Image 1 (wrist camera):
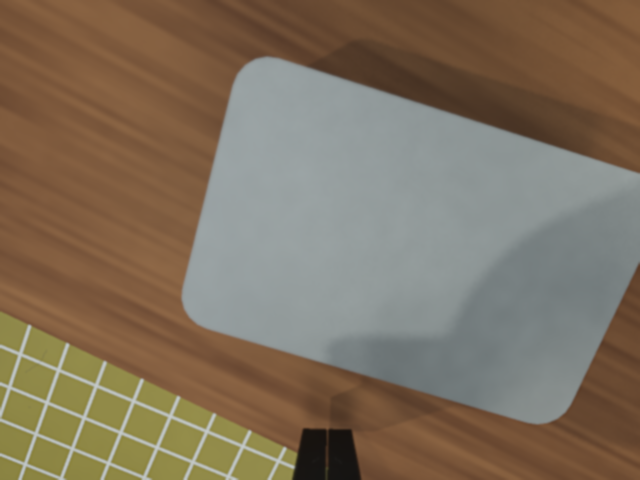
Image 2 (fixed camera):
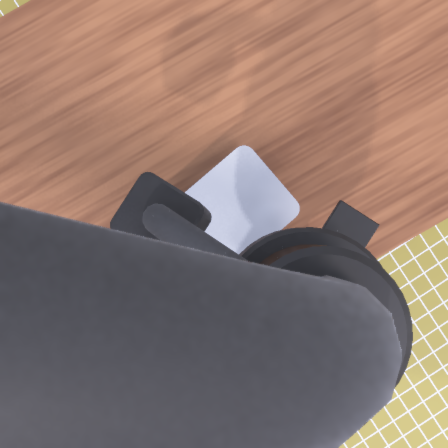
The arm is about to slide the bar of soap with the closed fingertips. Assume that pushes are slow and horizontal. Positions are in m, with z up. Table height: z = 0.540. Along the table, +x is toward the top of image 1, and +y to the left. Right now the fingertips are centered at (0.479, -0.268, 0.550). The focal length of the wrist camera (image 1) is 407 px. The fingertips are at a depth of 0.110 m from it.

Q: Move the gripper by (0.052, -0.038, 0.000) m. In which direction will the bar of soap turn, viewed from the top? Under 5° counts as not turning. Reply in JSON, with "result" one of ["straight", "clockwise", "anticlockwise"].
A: {"result": "anticlockwise"}

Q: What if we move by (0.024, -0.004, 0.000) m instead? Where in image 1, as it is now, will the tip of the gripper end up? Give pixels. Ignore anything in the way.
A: (343, 366)
